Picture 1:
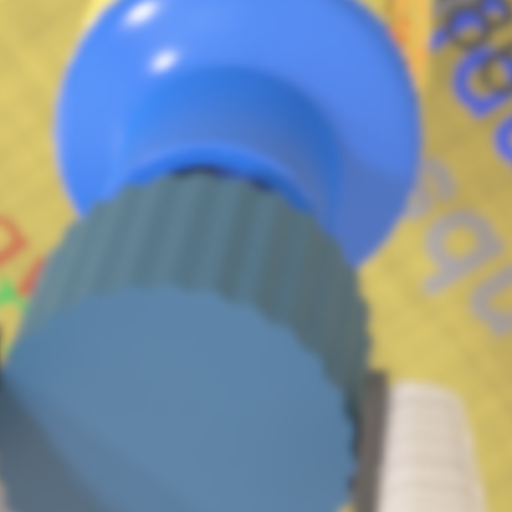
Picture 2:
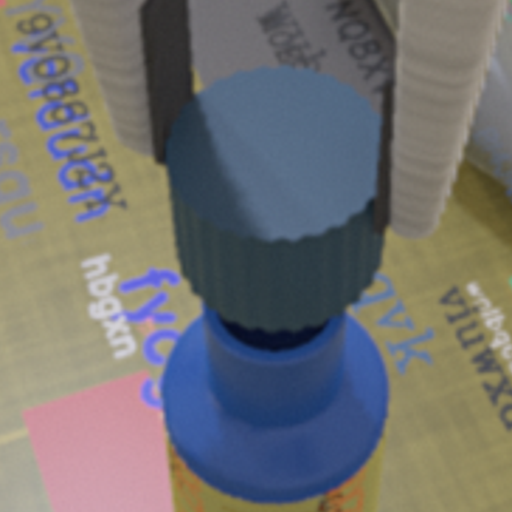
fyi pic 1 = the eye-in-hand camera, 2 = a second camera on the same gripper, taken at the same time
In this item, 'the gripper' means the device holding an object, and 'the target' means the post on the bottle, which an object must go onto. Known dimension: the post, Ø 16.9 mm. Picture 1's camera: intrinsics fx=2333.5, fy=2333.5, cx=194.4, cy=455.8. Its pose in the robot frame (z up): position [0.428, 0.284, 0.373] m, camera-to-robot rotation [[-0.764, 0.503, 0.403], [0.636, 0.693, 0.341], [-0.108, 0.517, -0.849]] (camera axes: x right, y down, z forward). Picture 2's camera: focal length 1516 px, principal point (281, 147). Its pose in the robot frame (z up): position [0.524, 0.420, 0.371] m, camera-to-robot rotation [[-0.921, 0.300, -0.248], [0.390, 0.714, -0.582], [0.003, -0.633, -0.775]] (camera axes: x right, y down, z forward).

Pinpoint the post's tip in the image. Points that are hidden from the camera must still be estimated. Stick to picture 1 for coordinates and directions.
(210, 254)
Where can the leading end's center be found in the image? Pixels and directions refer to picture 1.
(201, 330)
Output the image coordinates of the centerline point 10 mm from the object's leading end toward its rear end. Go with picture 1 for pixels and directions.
(181, 404)
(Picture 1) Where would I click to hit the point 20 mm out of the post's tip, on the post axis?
(178, 394)
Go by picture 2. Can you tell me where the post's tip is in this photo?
(274, 299)
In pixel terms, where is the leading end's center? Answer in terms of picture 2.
(279, 242)
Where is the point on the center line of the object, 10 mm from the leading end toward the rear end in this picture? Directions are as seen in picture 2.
(278, 184)
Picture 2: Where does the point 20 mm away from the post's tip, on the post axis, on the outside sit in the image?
(274, 192)
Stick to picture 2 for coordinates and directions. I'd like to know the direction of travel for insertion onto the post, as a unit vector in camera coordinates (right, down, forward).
[0.00, 0.63, 0.77]
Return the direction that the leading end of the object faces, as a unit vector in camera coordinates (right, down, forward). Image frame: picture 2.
[0.02, 0.64, 0.77]
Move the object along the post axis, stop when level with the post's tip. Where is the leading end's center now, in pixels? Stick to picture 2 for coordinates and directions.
(279, 300)
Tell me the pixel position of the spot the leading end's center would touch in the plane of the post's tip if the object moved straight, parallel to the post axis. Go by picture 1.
(218, 254)
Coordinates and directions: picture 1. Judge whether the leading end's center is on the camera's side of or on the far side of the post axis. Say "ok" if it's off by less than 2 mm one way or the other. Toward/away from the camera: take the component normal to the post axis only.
ok
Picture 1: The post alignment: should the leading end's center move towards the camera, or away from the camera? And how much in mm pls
0.1 mm away
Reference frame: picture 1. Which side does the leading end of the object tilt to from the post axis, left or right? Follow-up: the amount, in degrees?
1° right
